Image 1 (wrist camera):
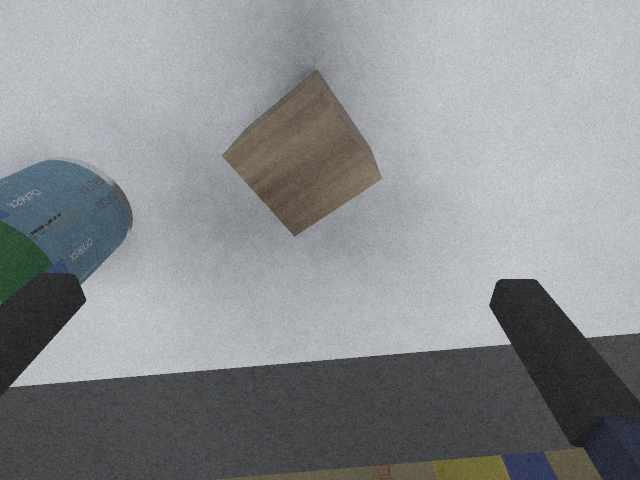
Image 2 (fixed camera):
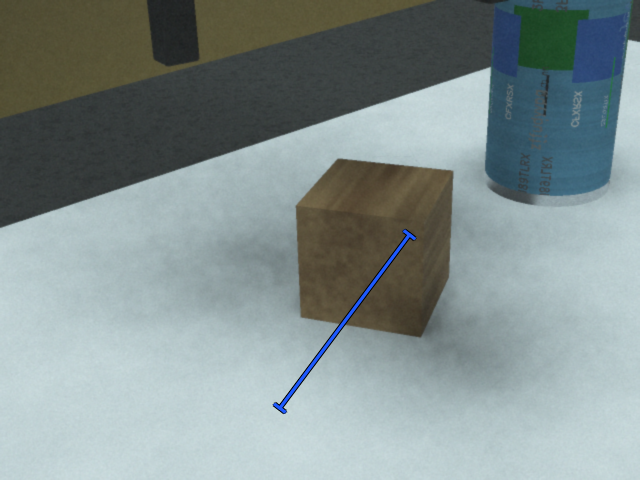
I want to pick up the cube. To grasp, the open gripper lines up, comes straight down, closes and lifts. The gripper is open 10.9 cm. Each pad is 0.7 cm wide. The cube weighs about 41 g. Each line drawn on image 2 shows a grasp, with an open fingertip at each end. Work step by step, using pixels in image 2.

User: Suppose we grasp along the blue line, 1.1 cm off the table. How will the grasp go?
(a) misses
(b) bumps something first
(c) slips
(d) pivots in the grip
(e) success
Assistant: Open fingertips: [279, 408] and [409, 234]
Way in: clear.
The fingers overlap it by 3.0 cm from their tips.
Width at the pads: 4.0 cm
Once gripped, the pads press on it head-on.
Weight: about 41 g
Center of mass: [377, 243], 0.2 cm horizontally from the middle of where it's gripped
The pads can hold that.
Answer: e
